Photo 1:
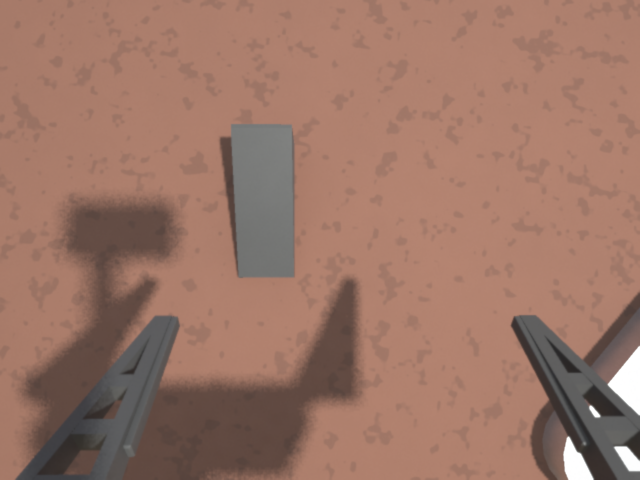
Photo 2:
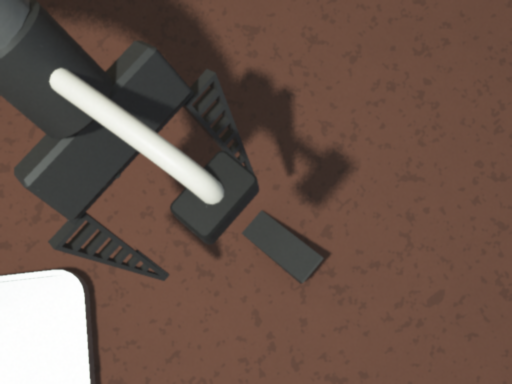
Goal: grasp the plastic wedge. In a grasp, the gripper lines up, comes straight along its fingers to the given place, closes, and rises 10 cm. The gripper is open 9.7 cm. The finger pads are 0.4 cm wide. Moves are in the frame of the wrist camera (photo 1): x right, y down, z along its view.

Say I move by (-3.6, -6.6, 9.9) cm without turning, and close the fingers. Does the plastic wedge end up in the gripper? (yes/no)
yes

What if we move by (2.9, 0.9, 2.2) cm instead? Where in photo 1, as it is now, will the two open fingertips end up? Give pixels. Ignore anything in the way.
(284, 334) and (565, 333)

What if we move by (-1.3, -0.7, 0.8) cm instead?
(145, 293) and (457, 292)

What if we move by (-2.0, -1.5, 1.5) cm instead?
(131, 264) and (430, 265)

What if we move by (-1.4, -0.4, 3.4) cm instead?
(170, 291) and (431, 291)
